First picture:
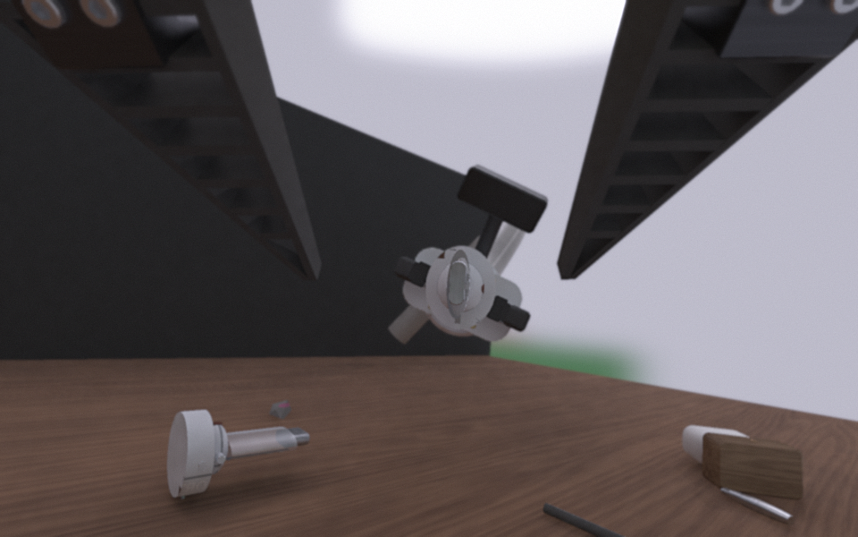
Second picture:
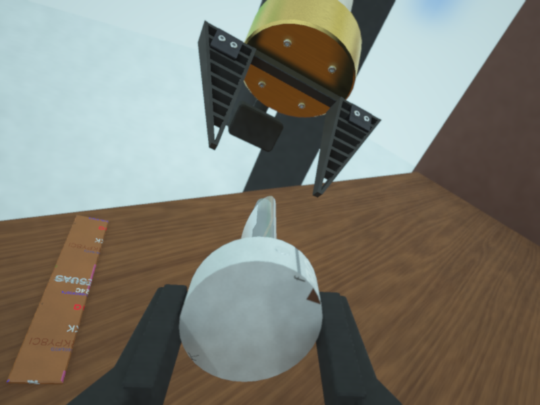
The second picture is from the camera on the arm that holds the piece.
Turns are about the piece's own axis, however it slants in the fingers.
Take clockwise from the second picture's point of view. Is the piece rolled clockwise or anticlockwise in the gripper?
Clockwise
